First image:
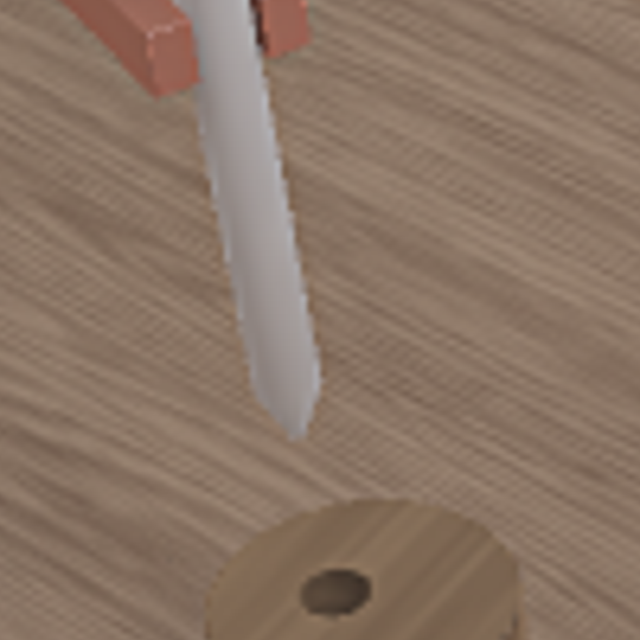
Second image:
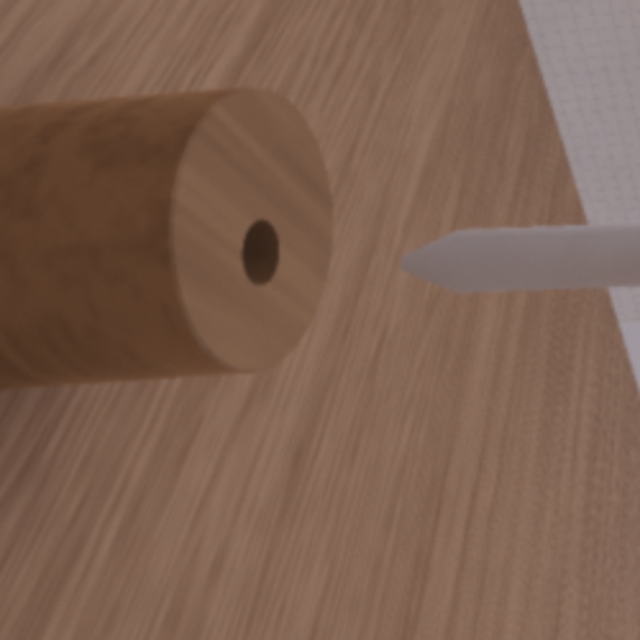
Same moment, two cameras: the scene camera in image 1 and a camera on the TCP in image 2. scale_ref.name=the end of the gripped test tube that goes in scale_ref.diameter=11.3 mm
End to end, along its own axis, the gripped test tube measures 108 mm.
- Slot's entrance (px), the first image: (335, 592)
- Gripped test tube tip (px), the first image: (297, 433)
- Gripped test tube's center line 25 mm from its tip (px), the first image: (273, 313)
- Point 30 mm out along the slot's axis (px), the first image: (315, 453)
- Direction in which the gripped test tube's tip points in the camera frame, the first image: [0.06, 0.75, 0.66]
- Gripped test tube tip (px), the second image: (403, 263)
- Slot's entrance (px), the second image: (261, 252)
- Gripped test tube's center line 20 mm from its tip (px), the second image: (512, 259)
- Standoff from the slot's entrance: 30 mm
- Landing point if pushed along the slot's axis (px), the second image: (244, 274)
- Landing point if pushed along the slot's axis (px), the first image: (317, 571)
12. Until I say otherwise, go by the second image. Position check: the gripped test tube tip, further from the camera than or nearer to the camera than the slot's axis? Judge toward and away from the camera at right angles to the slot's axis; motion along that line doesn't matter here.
Nearer
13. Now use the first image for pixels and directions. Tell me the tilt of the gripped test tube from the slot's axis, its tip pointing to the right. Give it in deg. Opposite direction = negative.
2
